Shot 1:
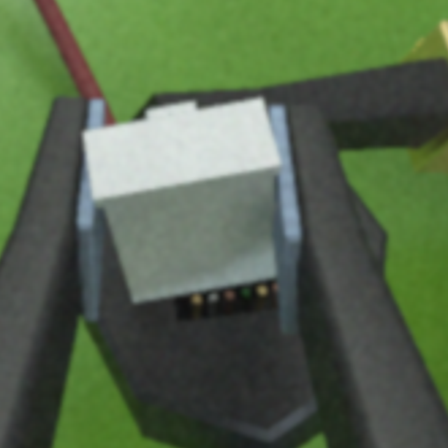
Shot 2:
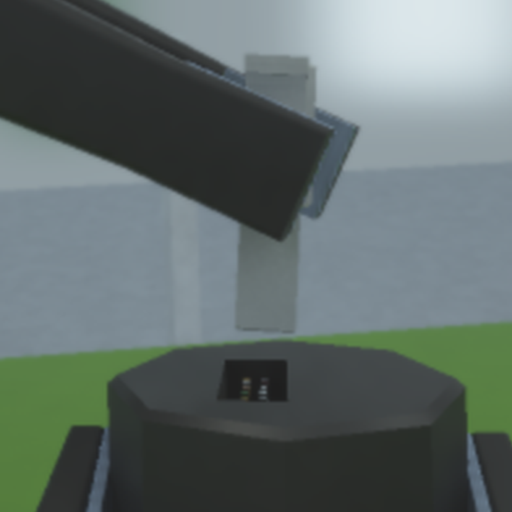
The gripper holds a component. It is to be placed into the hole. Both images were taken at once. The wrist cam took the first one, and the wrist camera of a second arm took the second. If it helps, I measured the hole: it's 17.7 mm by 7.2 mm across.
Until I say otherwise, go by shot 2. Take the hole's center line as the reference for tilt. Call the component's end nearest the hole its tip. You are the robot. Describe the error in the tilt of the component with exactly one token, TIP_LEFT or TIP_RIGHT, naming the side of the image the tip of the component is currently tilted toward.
TIP_LEFT
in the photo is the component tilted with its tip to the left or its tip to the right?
left
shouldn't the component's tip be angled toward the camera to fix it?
no
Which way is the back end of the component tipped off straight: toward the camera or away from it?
The back end is tipped away from the camera.
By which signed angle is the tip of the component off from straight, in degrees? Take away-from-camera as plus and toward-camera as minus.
-4°
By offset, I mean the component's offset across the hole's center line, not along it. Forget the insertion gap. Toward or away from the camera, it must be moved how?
Toward the camera
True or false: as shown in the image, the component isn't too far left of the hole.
True
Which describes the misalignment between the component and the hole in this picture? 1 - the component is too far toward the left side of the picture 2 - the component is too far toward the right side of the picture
2
